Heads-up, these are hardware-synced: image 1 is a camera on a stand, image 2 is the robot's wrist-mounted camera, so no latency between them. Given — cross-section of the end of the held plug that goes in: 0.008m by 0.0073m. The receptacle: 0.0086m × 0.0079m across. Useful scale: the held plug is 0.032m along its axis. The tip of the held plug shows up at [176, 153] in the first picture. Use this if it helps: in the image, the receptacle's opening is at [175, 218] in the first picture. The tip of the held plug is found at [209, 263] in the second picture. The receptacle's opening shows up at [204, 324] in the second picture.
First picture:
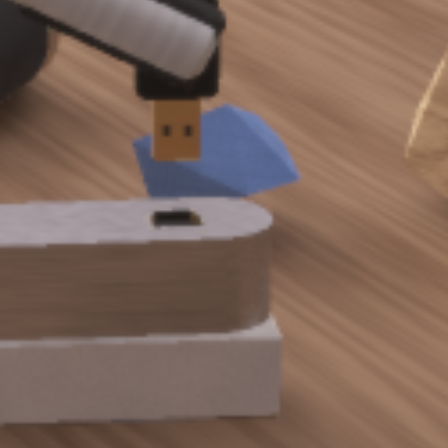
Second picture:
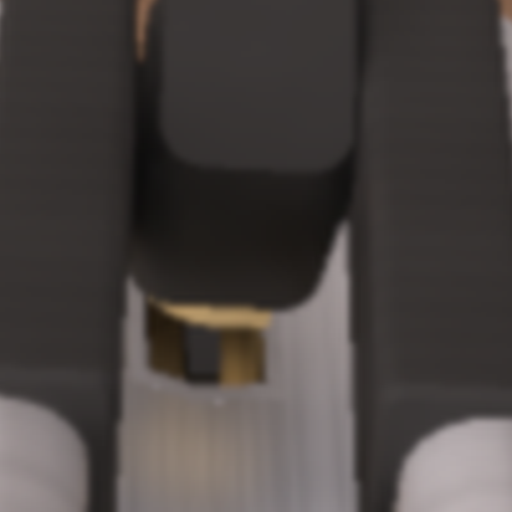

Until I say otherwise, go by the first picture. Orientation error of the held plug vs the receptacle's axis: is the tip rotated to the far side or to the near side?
Far side
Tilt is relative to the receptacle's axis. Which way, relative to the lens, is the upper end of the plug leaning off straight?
Toward the lens
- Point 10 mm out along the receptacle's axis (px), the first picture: [176, 164]
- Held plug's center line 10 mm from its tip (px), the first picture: [176, 99]
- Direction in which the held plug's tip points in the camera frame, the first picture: [0.06, 0.91, 0.41]
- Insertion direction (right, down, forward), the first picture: [0.04, 0.93, 0.37]
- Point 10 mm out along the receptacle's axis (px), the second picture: [208, 273]
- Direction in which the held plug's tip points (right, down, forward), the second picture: [-0.01, 0.36, 0.93]
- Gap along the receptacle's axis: 12.0 mm
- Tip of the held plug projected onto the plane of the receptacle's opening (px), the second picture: [203, 325]
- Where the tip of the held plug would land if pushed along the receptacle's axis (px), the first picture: [174, 218]
